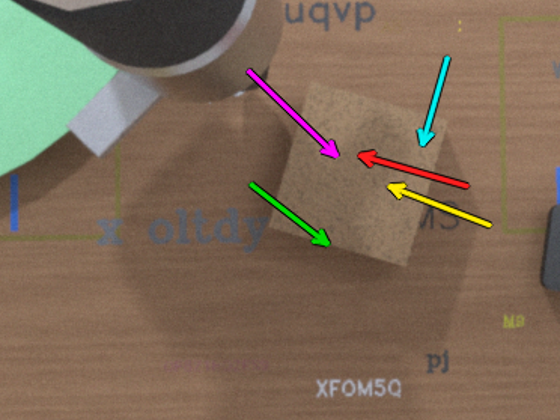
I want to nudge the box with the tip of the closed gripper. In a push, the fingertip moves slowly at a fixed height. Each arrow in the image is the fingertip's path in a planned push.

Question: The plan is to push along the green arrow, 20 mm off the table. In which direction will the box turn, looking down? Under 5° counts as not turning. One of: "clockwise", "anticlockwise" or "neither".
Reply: anticlockwise
